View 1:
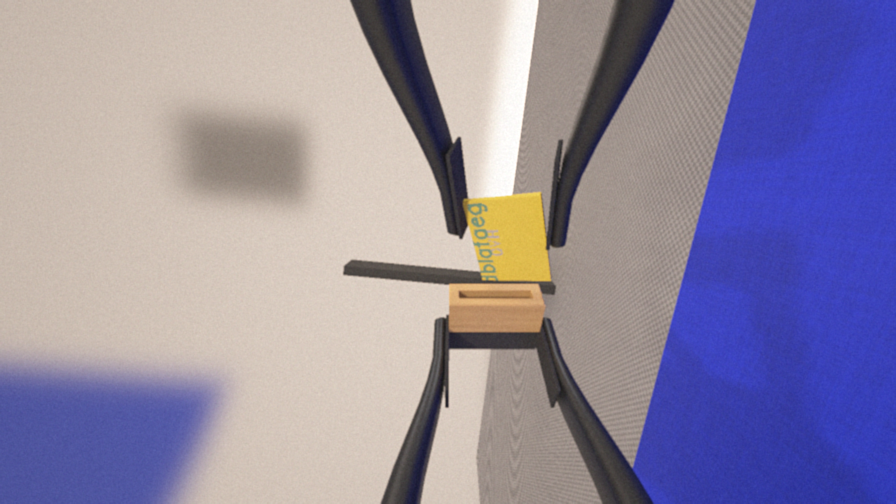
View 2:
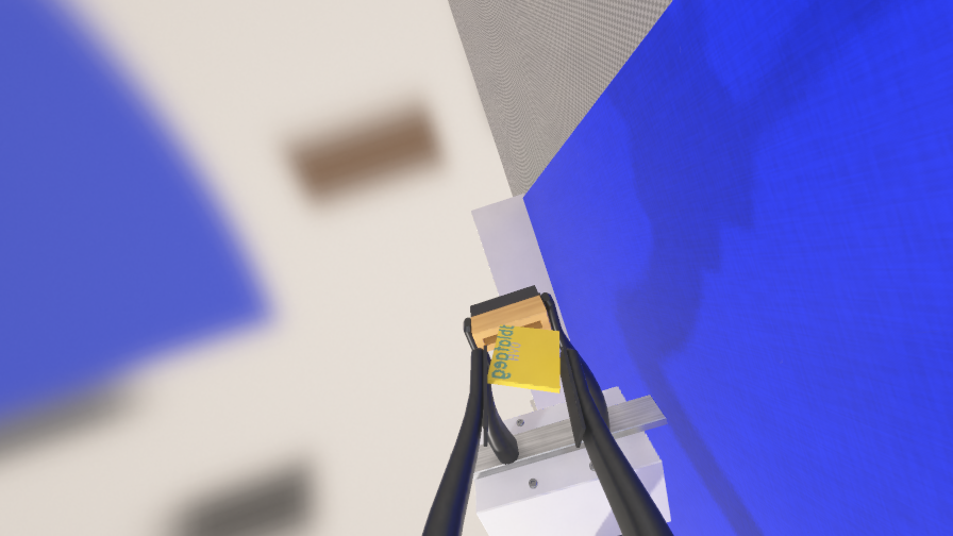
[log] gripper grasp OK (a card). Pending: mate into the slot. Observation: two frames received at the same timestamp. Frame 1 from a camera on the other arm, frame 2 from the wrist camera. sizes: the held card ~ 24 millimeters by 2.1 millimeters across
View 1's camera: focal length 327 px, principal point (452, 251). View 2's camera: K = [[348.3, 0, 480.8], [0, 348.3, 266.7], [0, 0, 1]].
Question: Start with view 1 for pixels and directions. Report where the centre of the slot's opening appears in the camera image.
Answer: (495, 293)

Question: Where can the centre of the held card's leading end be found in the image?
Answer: (515, 279)

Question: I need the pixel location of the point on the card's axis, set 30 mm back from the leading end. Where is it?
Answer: (501, 202)

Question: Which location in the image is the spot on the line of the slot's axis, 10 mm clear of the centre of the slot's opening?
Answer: (498, 272)

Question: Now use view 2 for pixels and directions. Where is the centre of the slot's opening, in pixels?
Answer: (512, 333)

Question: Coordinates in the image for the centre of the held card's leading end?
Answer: (529, 329)

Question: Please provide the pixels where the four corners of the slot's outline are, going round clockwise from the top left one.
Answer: (482, 339), (540, 320), (542, 327), (485, 346)

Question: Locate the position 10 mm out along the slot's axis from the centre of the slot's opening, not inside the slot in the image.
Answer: (516, 348)

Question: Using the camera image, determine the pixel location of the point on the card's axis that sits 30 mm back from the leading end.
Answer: (523, 381)

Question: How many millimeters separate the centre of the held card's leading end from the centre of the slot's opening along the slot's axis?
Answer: 5 mm

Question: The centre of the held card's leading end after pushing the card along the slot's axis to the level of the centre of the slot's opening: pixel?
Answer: (526, 323)

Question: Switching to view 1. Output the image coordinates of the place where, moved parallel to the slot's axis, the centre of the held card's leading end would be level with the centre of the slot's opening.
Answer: (514, 288)

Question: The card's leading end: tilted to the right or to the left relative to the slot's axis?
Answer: Right

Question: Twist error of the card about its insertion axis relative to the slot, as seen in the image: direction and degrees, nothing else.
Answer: clockwise 18.6°

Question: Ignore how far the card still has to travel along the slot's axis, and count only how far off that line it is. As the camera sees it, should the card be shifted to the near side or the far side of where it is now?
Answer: the near side

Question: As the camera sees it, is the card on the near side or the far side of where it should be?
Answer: the far side

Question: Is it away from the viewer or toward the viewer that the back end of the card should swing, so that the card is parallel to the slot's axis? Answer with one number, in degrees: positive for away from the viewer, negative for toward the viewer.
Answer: -0.7
